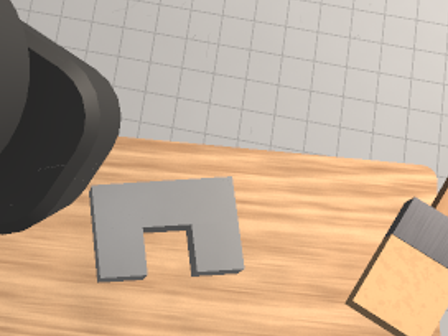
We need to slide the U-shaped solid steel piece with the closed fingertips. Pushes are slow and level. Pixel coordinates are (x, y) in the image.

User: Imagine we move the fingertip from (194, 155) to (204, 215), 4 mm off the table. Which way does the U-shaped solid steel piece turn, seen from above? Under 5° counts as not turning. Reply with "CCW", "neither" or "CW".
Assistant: CW
